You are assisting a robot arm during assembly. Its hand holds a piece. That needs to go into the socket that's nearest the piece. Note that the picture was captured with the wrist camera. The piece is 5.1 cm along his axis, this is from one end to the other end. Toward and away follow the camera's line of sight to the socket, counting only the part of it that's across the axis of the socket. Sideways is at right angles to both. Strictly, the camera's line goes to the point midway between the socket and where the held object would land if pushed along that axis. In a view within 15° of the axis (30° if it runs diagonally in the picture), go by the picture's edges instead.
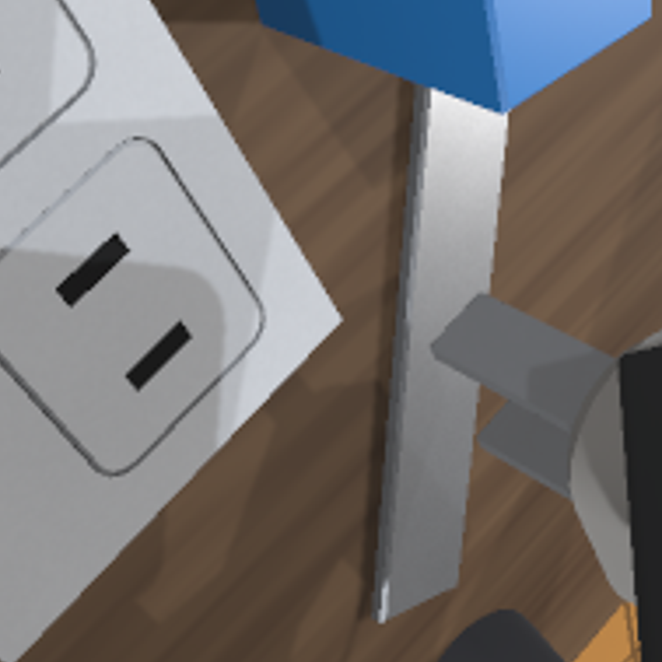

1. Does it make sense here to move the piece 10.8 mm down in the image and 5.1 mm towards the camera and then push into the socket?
Yes. It's already straight, so go ahead.
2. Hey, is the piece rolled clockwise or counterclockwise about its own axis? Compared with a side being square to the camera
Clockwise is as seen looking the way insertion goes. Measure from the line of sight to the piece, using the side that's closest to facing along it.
Clockwise
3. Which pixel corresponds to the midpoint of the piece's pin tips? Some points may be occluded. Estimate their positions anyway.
(477, 370)
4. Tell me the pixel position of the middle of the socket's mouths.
(127, 314)
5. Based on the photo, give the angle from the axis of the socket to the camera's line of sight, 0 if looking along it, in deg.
41
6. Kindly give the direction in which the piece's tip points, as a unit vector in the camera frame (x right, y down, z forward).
[-0.72, -0.37, 0.58]
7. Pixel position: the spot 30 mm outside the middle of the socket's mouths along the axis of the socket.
(337, 444)
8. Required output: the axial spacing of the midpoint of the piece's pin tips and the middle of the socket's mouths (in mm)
34.8
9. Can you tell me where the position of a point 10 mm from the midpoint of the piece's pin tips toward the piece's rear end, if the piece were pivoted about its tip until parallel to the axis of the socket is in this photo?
(568, 418)
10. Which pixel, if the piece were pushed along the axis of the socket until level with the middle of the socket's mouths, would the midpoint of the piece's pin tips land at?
(221, 235)
